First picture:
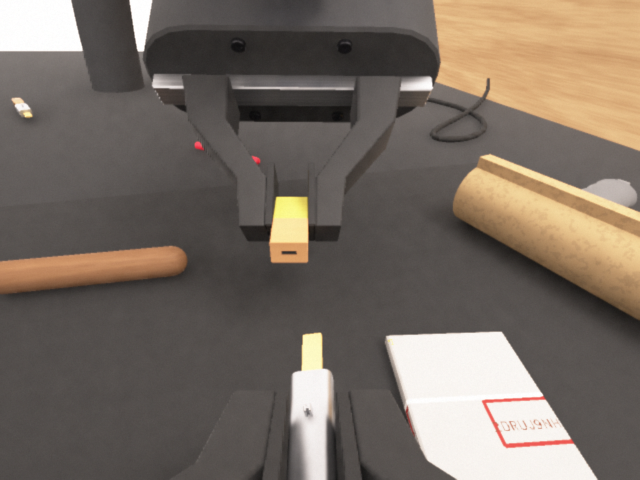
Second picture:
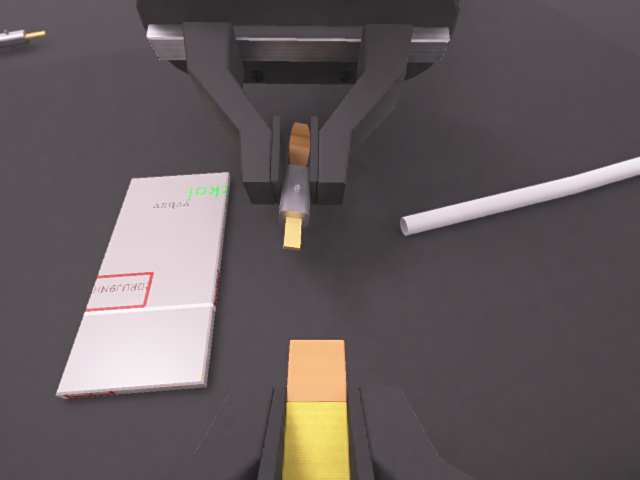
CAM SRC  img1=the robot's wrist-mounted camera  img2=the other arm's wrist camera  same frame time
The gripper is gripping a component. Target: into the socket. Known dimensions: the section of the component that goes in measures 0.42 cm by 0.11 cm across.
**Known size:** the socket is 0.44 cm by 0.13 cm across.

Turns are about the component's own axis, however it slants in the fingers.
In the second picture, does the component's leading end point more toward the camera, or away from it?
toward
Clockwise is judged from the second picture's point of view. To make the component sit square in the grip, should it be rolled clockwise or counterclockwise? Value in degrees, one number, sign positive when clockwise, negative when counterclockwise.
-10
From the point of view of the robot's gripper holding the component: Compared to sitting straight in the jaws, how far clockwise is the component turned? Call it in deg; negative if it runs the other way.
-10
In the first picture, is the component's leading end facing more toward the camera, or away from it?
away
